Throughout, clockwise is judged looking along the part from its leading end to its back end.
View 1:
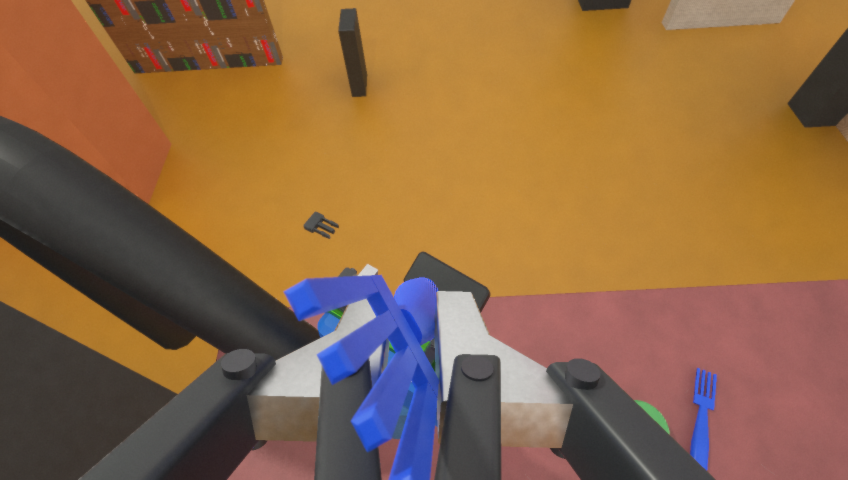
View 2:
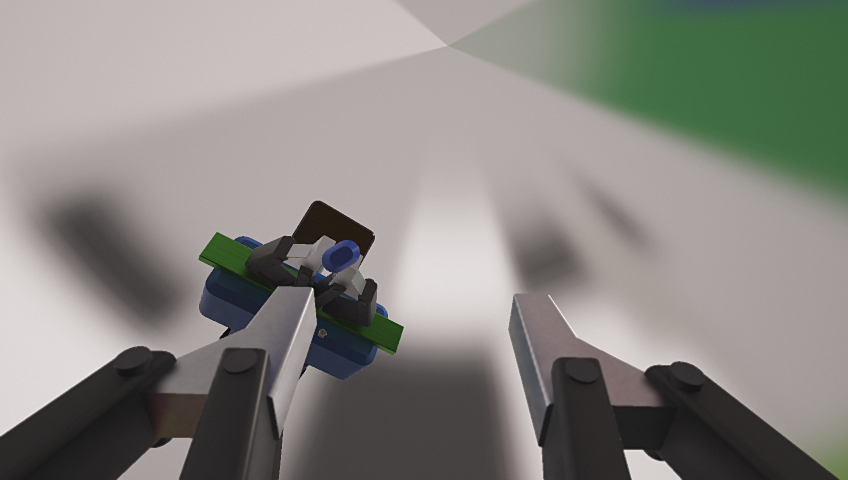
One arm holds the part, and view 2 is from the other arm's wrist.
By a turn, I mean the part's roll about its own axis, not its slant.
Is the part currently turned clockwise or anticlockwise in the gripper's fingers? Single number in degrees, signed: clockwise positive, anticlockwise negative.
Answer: 31
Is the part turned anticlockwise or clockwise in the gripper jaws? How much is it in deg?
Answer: Clockwise, 31°
